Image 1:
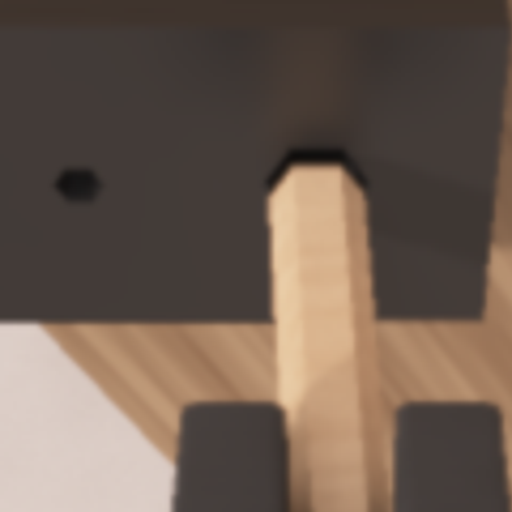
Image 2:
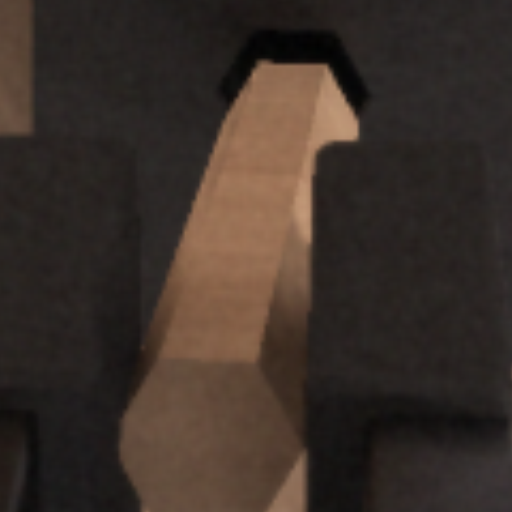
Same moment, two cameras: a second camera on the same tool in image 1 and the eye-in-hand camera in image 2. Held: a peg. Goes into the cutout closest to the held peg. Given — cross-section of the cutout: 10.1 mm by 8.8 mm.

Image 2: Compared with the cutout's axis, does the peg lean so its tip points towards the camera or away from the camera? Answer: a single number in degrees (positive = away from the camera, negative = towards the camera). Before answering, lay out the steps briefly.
If it were straight, the peg would be seen about 25° from end-on
It's seen about 18° from end-on
Its back end leans 25 - 18 = 7° towards the camera, so its tip points away from the camera
Final answer: 7

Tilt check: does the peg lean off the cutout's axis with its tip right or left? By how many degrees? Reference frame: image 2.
right, 3°

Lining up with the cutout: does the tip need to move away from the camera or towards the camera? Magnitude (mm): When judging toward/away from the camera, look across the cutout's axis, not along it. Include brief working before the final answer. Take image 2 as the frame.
Image 2: tip at (291, 122), cutout at (293, 95)
Image 1: tip at (317, 196), cutout at (316, 185)
Let g be the gap along the axis, d the offset away from image 2's camera, and s the offset to the right in image 2
s ≈ 0.1 mm
In image 2 it looks 1.7 mm out along the axis: 0.41 g + 0.91 d = 1.7
In image 1 it looks 1.1 mm out along the axis: 0.63 g - 0.77 d - 0.09 s = 1.1
Solving: g = 2.6 mm, d = 0.7 mm
Final answer: towards, 0.7 mm

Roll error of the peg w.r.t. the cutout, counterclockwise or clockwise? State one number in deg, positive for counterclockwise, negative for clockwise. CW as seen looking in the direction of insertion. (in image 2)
1
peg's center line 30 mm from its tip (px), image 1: (333, 445)
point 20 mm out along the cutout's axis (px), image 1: (320, 323)
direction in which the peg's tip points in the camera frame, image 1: [-0.06, -0.76, 0.65]
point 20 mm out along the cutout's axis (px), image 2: (276, 236)
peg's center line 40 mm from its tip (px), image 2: (226, 370)
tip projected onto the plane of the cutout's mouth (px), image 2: (293, 105)
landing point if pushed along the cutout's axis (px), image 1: (316, 179)
